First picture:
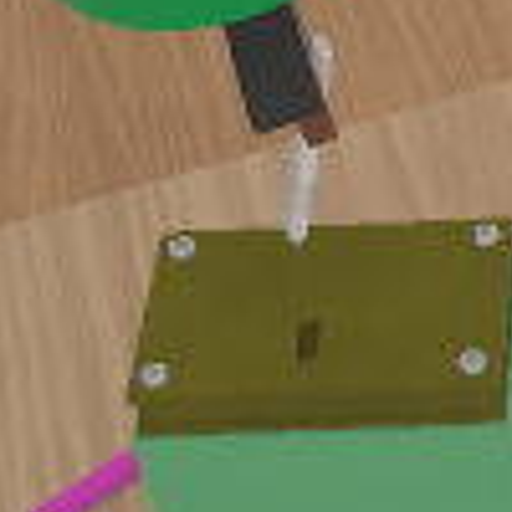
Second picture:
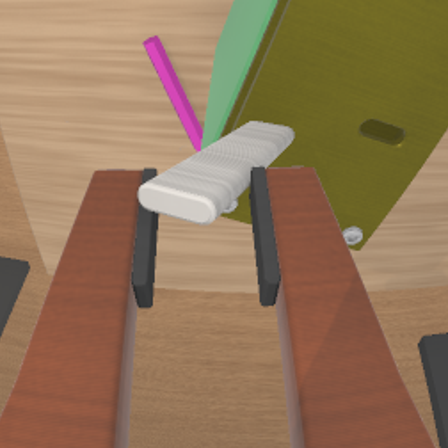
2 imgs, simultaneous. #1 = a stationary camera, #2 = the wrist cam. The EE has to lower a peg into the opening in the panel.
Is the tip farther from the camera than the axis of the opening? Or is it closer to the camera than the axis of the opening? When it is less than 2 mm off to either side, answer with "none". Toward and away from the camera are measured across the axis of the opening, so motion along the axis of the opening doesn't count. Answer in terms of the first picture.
Farther

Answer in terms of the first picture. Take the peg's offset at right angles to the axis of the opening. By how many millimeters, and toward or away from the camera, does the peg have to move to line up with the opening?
25.6 mm toward the camera.

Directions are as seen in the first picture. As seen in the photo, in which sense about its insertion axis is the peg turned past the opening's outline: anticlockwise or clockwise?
anticlockwise

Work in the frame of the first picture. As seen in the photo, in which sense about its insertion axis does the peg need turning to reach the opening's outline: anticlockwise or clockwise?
clockwise

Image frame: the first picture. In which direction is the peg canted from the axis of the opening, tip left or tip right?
Left

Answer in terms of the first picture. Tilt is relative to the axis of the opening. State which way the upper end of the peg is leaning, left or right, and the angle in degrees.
Right, 21 degrees

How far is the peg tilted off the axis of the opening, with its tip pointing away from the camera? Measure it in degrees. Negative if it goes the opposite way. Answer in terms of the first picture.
-19

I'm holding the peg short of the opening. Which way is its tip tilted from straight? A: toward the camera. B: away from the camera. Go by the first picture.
A

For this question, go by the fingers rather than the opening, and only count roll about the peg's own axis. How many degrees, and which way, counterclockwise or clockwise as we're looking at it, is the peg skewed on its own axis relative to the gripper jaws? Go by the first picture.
7 degrees clockwise

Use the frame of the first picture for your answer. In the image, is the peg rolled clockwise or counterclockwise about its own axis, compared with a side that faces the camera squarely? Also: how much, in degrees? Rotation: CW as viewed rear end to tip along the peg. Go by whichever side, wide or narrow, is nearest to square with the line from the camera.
Hard to tell from this view: probably between 12° clockwise and 20° counterclockwise. A closer look or another angle would help.
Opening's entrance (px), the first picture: (306, 338)
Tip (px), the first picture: (293, 233)
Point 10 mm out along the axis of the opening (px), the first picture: (298, 307)
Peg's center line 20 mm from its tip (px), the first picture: (306, 148)
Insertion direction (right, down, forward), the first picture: [0.07, 0.76, 0.65]
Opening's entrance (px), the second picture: (383, 133)
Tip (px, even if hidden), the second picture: (270, 131)
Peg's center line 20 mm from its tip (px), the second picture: (239, 156)
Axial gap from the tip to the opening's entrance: 4.5 mm
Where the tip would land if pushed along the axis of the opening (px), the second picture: (269, 119)
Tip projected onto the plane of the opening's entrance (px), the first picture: (297, 247)
